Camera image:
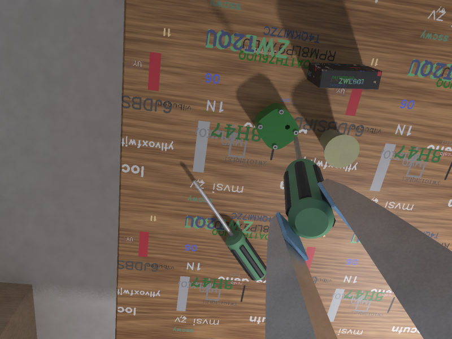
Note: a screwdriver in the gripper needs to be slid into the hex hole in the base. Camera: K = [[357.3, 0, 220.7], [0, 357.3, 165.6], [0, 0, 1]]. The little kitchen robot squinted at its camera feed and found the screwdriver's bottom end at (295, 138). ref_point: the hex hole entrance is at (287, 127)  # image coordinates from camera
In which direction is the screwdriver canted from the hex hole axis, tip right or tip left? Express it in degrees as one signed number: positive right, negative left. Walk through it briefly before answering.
Tip at (295, 138)
50 mm back along its center line: (299, 158)
If it were straight, that would be at (312, 162)
The difference has a component of 12.9 px left
At about 1.42 px/mm, that's 12.9 / 1.42 = 9.1 mm
Its back end leans asin(9.1 / 50) = 10° that way, so its tip points right
Final answer: 10

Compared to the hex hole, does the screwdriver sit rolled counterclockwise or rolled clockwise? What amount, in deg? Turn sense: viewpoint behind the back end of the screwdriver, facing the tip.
Unclear from this view: somewhere between 34° clockwise and 21° counterclockwise. I'd look again from closer, or from another side.

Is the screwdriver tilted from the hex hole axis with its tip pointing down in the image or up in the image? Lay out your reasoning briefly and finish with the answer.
Tip at (295, 138)
50 mm back along its center line: (299, 158)
If it were straight, that would be at (312, 162)
The difference has a component of 3.7 px up in the image
At about 1.32 px/mm, that's 3.7 / 1.32 = 2.8 mm
Its back end leans asin(2.8 / 50) = 3° that way, so its tip points down in the image
Final answer: down

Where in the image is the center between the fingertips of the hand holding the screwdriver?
(306, 208)

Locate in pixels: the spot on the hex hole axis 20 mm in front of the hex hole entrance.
(292, 134)

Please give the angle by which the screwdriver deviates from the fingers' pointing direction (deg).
11

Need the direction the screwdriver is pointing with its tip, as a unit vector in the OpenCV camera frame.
[0.14, -0.35, 0.93]

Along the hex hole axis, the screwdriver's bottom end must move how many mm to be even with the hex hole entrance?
34.9 mm

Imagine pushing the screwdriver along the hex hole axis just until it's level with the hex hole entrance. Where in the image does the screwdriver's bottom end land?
(286, 125)
